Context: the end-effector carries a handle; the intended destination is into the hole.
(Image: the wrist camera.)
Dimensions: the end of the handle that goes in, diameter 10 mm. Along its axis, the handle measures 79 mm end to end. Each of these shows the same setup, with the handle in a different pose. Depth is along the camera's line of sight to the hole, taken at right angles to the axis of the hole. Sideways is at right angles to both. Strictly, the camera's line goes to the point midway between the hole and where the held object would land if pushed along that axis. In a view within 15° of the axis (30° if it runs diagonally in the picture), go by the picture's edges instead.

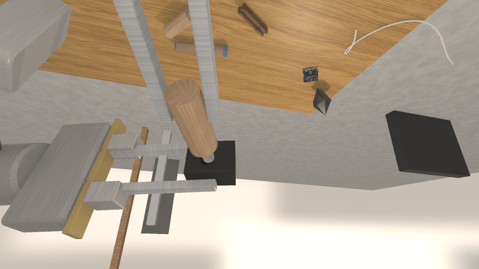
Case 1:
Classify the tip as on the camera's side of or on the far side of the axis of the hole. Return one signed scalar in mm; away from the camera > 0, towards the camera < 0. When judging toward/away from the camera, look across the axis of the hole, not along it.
-0.8

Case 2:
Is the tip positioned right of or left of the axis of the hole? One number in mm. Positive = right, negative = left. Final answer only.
2.7

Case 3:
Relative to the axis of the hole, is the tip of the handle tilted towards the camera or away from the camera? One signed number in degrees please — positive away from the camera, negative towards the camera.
2

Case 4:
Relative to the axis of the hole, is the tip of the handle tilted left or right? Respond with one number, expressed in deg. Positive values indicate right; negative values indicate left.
5

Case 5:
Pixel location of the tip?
(208, 158)

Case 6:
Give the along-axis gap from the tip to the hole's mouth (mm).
2.1 mm

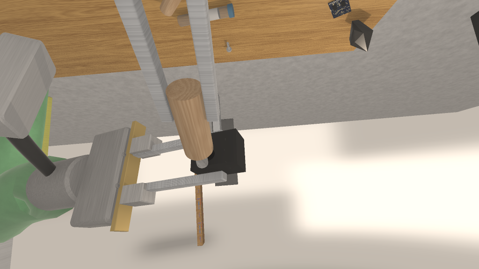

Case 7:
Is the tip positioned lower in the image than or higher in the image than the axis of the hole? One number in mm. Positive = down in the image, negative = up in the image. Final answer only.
9.4

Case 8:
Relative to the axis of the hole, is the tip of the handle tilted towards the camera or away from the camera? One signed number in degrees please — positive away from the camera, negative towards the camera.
4

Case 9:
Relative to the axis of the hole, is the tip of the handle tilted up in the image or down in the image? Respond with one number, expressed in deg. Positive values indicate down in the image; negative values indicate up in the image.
23

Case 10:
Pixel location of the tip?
(202, 163)

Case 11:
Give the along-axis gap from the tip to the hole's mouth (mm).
3.0 mm

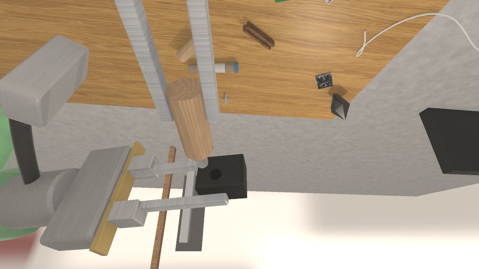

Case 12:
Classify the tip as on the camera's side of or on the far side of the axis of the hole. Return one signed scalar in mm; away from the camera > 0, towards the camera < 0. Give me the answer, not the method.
3.2

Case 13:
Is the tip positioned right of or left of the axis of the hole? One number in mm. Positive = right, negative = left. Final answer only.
-6.4

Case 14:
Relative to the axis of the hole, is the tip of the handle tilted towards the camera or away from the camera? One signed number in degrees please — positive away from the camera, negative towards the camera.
4

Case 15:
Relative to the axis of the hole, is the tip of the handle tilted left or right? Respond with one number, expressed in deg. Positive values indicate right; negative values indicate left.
-7

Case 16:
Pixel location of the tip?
(202, 163)

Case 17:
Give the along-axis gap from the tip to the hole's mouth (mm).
17.7 mm

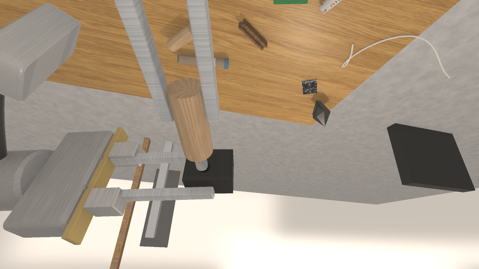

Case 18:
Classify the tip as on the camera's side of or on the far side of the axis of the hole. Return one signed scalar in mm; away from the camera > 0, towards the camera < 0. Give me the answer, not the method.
-5.9

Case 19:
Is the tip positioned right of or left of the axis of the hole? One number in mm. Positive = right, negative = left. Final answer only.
-1.6

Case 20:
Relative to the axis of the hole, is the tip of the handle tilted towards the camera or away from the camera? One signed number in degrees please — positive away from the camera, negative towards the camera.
-2

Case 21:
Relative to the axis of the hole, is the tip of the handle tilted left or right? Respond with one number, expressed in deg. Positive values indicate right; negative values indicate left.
-1

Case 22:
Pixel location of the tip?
(202, 166)

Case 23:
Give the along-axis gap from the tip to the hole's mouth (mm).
10.4 mm

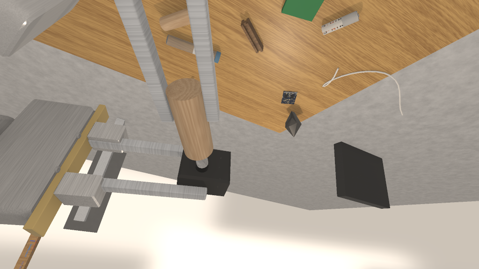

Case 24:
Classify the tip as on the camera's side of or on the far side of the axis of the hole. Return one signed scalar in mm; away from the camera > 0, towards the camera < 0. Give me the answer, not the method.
1.4

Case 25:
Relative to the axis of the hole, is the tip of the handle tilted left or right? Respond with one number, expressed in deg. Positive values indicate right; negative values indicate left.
15

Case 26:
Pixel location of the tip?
(202, 163)

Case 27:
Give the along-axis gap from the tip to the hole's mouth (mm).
2.5 mm

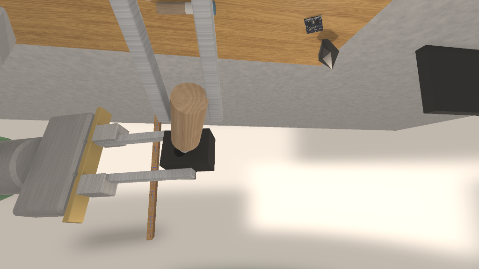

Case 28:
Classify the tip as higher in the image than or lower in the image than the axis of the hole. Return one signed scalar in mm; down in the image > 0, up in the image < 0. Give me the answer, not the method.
-2.1

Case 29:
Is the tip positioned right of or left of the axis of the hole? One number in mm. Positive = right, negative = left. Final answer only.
4.9

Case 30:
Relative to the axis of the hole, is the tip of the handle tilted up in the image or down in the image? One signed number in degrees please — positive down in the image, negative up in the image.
0

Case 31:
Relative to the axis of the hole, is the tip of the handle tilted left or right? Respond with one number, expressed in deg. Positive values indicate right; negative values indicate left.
-21

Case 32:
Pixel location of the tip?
(184, 147)

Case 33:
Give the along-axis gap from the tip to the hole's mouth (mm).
1.8 mm

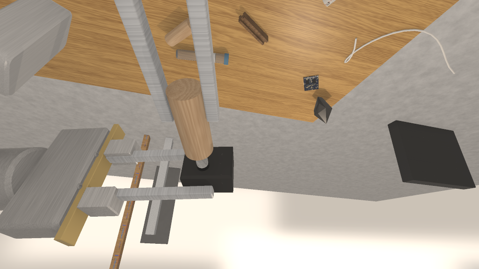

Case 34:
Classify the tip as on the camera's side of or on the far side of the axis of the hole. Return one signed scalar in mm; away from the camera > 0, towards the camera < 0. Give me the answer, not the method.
0.0

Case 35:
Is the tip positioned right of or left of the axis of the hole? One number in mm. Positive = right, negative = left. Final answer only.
0.0

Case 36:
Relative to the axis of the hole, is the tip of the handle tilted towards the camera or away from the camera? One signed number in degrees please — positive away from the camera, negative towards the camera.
0

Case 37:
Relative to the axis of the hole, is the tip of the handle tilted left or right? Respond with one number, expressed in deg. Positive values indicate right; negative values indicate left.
0

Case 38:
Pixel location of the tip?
(202, 163)

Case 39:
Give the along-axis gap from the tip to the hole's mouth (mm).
2.7 mm

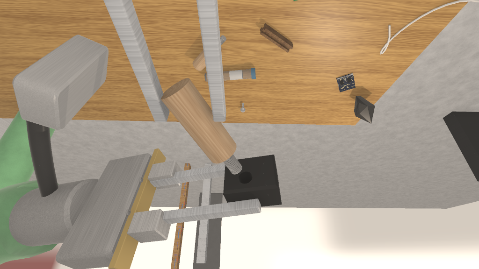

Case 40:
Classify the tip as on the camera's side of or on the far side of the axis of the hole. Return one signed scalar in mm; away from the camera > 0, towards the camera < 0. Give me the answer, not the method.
3.7

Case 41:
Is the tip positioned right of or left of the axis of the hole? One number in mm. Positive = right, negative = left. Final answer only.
-4.1

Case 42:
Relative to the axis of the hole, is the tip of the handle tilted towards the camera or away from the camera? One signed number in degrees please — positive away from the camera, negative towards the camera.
-12

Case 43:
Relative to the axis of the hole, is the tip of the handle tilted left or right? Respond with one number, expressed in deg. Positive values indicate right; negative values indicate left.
13

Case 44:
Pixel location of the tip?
(237, 169)

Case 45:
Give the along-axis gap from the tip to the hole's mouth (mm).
8.4 mm
